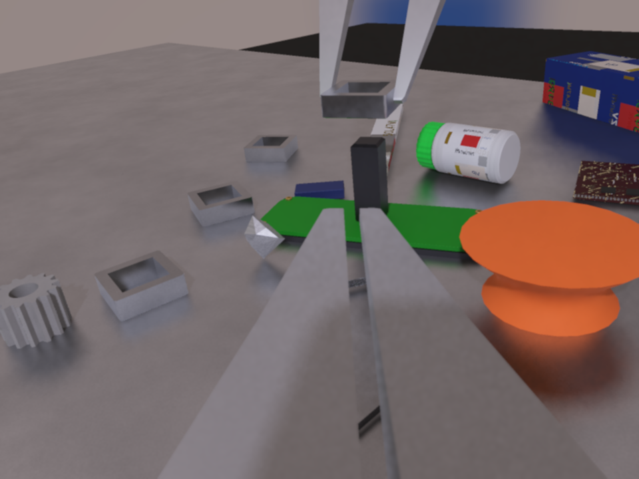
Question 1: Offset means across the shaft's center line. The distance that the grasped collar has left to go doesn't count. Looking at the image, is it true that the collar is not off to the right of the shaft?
Yes
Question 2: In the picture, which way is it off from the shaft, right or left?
left
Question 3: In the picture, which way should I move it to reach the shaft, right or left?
right
